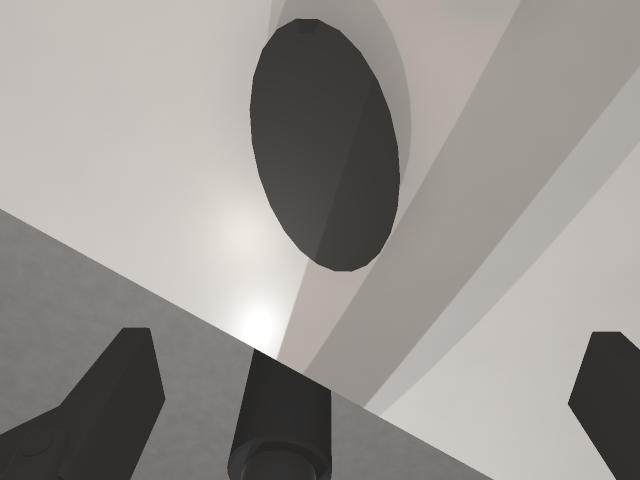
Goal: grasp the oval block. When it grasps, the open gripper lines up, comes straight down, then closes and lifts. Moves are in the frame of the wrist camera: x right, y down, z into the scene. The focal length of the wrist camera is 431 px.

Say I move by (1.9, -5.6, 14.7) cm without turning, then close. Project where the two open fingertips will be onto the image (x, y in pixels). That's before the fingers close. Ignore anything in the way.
(284, 198) and (461, 198)

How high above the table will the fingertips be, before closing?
2.2 cm

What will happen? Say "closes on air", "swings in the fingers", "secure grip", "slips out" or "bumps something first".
bumps something first
